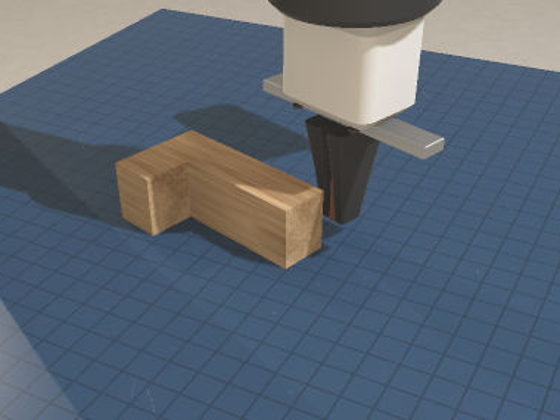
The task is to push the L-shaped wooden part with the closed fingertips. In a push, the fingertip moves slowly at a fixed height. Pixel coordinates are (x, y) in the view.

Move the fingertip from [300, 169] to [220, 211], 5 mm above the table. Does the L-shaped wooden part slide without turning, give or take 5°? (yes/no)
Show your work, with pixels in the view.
In the view, it goes mostly left.
The center of mass is at [217, 194]. Projected to the push's height, it's at [218, 212].
The push's line passes through the center of mass.
Pushing left, through the center of mass, slides it with almost no turn.
Answer: yes
